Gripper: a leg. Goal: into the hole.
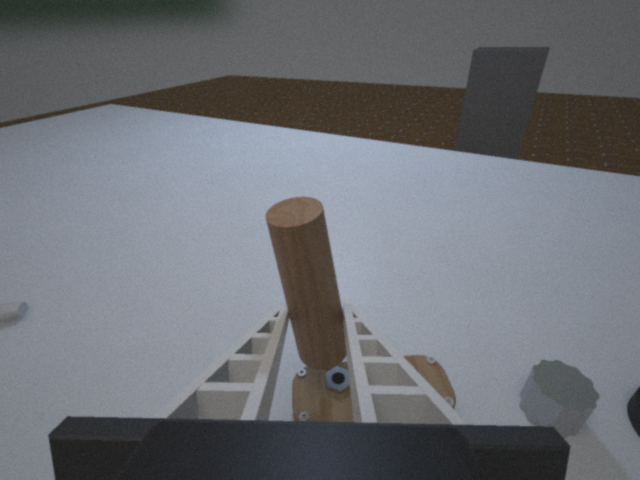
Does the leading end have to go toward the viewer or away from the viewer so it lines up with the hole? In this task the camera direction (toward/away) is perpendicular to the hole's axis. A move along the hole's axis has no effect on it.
toward
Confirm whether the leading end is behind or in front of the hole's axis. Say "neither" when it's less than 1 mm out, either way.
behind
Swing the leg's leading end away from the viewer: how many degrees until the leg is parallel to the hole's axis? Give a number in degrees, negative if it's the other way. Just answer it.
-1
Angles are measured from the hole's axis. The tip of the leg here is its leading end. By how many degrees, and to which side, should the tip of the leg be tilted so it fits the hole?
6° to the left
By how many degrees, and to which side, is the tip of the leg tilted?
6° to the right
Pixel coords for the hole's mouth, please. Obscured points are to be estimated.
(338, 378)
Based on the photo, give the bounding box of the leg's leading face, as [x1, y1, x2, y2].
[321, 360, 332, 370]
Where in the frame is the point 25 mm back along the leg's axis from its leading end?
(320, 332)
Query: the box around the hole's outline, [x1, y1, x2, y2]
[331, 372, 345, 384]
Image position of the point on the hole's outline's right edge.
(345, 378)
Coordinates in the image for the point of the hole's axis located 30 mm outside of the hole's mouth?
(338, 338)
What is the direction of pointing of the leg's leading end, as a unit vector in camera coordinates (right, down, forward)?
[0.14, 0.83, 0.54]
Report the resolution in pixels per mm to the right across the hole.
2.0
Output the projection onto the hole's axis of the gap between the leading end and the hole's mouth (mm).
7.2 mm
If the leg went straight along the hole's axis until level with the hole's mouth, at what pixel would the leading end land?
(327, 374)
